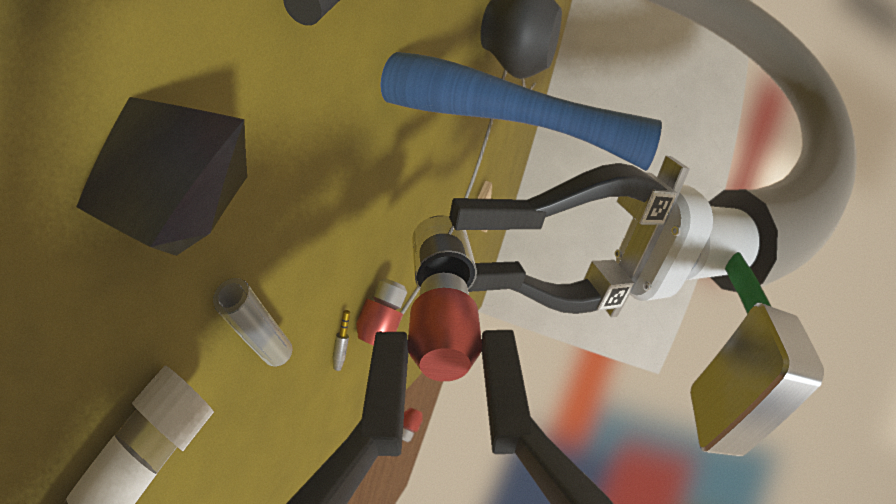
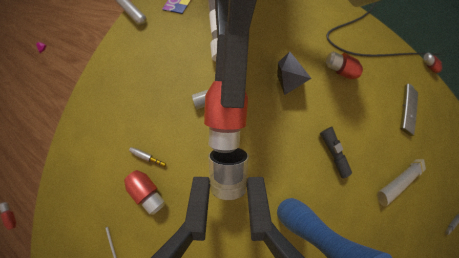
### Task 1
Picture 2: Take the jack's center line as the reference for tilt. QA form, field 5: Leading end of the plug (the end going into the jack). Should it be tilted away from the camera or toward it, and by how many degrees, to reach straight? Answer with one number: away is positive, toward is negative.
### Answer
6°
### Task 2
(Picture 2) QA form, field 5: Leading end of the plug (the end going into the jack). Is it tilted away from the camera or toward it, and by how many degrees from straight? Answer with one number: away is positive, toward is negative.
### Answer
-6°
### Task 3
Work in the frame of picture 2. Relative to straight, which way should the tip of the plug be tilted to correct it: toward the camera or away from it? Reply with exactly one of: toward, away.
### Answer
away
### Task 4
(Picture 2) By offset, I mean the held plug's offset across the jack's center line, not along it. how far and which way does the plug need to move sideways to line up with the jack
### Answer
2.6 mm right
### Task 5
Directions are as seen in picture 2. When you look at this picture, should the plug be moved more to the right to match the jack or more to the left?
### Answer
right
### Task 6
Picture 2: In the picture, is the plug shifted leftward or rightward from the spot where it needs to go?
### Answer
It's shifted leftward.
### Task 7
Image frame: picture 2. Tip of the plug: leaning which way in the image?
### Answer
Left
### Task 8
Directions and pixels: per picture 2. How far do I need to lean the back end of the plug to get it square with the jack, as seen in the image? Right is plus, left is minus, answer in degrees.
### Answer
-3°
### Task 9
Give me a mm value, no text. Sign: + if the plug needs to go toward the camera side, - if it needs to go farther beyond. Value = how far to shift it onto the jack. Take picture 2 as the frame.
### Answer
0.8
